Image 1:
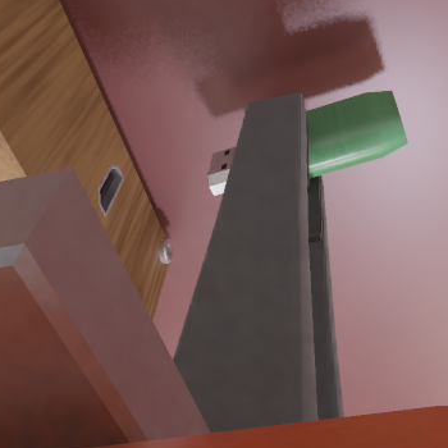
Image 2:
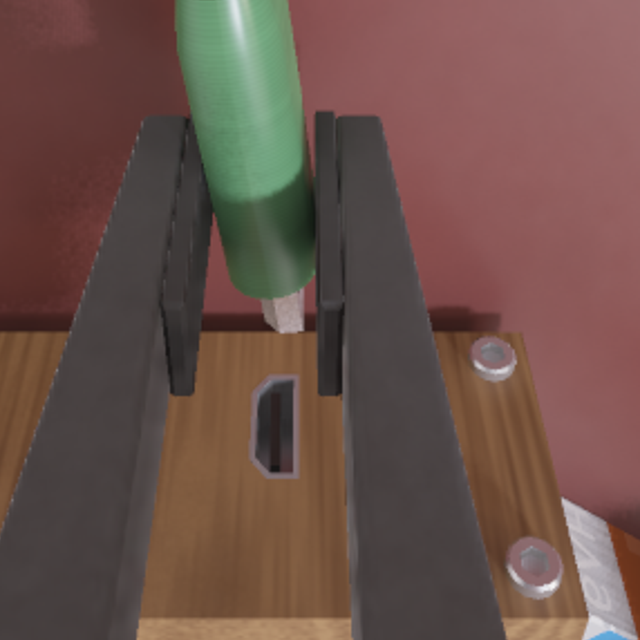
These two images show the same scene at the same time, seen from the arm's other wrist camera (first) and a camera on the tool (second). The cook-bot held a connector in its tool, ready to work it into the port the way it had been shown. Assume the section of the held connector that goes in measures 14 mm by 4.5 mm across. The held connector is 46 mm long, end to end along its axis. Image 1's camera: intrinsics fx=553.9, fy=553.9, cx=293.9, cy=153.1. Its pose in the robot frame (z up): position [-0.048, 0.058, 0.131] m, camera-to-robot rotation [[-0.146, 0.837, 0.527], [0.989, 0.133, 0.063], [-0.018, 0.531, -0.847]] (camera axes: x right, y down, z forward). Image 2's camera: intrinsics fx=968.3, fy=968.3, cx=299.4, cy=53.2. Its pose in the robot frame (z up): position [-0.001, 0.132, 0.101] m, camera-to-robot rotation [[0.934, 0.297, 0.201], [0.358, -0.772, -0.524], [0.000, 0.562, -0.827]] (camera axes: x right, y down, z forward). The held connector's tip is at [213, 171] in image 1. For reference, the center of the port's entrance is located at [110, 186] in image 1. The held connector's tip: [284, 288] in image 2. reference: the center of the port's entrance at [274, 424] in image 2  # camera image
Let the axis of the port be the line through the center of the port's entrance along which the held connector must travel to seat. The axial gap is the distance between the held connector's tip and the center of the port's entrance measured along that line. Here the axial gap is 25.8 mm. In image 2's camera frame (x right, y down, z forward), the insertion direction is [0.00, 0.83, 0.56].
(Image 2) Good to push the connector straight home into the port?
Not yet. Tilt the connector's rear end 7 degrees right, pivoting on its tip. Move the connector 2 mm left and 1 mm towards the camera. Then push it straight in.
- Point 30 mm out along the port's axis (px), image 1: [227, 165]
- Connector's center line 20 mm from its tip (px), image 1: [290, 148]
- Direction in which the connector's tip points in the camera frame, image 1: [-0.94, 0.28, 0.18]
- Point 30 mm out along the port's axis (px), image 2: [271, 270]
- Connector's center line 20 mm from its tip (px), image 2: [261, 164]
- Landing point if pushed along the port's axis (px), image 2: [286, 418]
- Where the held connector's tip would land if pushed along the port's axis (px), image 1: [113, 189]
